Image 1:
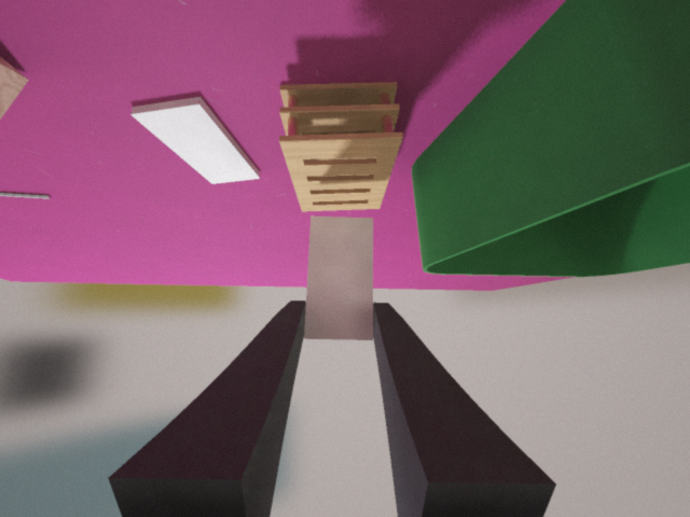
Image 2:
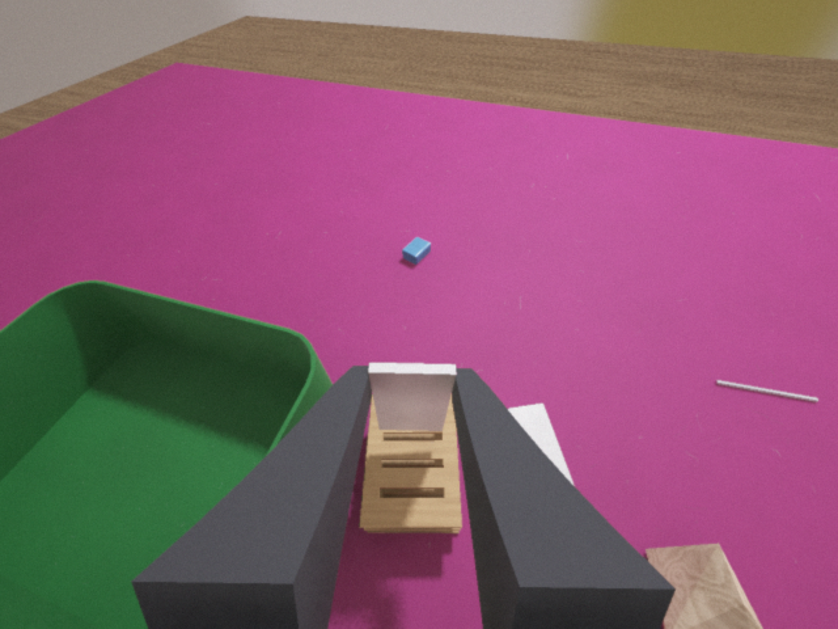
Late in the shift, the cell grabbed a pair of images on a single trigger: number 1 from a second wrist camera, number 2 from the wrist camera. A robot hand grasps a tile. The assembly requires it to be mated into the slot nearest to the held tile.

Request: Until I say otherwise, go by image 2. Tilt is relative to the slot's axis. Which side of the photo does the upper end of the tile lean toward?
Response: The right.
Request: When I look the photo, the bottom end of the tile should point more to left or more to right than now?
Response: right
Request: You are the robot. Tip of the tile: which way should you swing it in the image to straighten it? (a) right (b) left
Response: a
